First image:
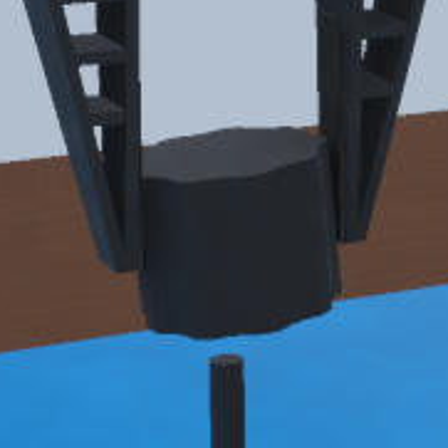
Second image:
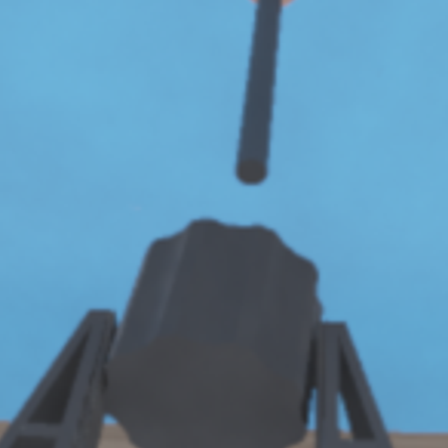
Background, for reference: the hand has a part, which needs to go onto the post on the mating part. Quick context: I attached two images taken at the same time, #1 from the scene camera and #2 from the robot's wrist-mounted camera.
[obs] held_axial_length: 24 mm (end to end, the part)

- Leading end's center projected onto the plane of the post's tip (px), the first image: [243, 385]
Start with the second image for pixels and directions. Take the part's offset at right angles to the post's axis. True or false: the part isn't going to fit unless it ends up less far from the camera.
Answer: True
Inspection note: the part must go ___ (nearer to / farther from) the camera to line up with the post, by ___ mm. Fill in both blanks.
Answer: Nearer to, 14.0 mm
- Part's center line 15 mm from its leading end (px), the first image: [232, 210]
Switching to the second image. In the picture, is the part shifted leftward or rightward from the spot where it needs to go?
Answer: It's shifted leftward.
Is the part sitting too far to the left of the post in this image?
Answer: Yes
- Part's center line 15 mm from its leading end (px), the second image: [214, 360]
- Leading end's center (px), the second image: [231, 288]
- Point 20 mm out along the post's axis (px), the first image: [224, 233]
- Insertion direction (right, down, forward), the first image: [0.00, 0.99, 0.12]
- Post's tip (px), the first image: [226, 359]
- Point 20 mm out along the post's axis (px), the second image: [241, 258]
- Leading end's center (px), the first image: [242, 306]
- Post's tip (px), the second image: [251, 172]
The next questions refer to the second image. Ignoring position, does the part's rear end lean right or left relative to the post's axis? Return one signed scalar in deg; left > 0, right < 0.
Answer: 5
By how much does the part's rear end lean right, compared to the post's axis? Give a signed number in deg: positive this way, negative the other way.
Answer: -5
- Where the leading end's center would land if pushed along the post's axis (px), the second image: [237, 236]
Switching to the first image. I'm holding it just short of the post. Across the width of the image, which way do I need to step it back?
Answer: To the left.
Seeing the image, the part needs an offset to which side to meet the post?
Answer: The left
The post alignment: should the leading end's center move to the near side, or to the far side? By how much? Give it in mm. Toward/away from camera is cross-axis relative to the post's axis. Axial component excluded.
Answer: 13.8 mm to the far side
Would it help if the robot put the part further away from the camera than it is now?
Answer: Yes
